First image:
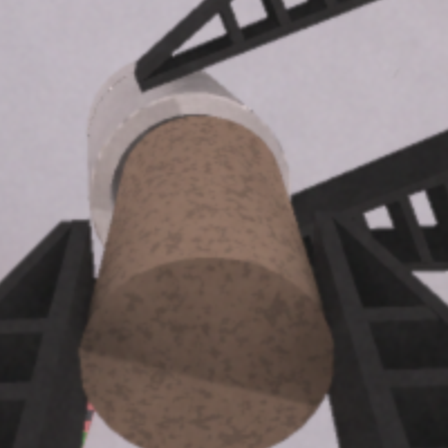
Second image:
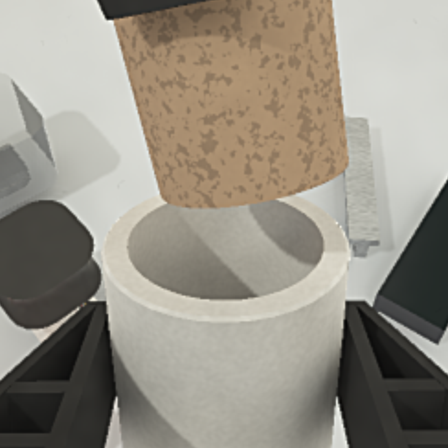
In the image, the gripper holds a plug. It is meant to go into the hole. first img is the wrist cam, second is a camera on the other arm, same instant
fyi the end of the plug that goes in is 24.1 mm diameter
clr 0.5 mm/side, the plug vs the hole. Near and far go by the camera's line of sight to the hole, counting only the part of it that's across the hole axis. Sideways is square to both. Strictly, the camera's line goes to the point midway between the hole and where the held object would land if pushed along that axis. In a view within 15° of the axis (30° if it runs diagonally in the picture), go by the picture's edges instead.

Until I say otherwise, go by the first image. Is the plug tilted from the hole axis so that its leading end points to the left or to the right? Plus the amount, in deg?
Right, 13°
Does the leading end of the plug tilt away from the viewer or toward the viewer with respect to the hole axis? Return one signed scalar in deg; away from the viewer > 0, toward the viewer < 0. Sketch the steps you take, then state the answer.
Leading end at (201, 188)
30 mm back along its center line: (206, 336)
If it were straight, that would be at (245, 269)
The difference has a component of 45.0 px away from the viewer
At about 9.08 px/mm, that's 45.0 / 9.08 = 5.0 mm
Its back end leans asin(5.0 / 30) = 10° that way, so its leading end points toward the viewer
Final answer: -10
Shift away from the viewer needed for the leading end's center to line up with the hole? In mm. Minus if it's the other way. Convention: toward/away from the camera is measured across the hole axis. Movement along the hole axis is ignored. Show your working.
The first image: leading end at (201, 188), hole at (192, 194)
The second image: leading end at (253, 175), hole at (225, 238)
Let g be the gap along the axis, d the offset away from the first image's camera, and s the offset to the right in the first image
s ≈ 1.6 mm
In the first image it looks -0.1 mm out along the axis: 0.31 g + 0.95 d - 0.02 s = -0.1
In the second image it looks 7.5 mm out along the axis: 0.84 g - 0.04 d - 0.54 s = 7.5
Solving: g = 9.8 mm, d = -3.3 mm
Final answer: 3.3
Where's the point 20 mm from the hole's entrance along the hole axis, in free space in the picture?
(214, 238)
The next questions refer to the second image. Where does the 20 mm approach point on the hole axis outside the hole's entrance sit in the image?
(224, 90)
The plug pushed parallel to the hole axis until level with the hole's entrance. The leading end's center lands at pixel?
(252, 244)
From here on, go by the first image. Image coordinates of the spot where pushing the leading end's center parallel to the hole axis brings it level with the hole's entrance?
(191, 171)
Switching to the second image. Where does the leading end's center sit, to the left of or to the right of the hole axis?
Right
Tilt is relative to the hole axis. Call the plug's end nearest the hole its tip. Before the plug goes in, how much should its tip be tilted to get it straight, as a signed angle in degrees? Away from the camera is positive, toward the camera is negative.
+12°
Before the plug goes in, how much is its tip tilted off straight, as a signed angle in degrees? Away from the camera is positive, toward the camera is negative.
-12°
